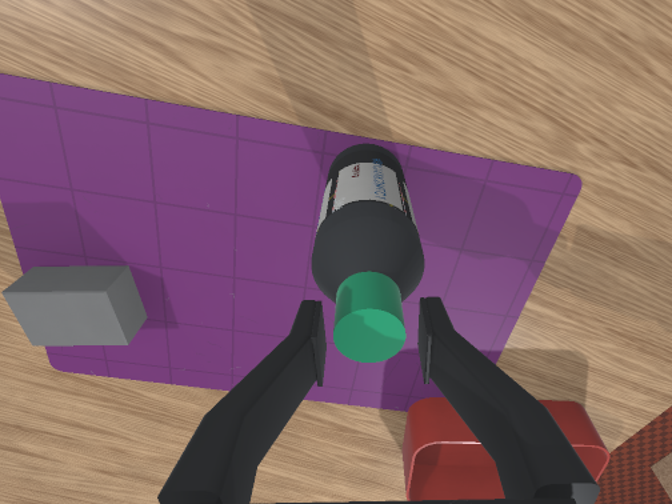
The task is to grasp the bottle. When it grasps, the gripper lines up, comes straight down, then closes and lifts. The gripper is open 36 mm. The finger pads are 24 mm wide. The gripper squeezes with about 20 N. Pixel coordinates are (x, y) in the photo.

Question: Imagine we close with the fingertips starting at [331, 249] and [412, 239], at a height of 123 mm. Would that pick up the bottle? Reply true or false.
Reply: false
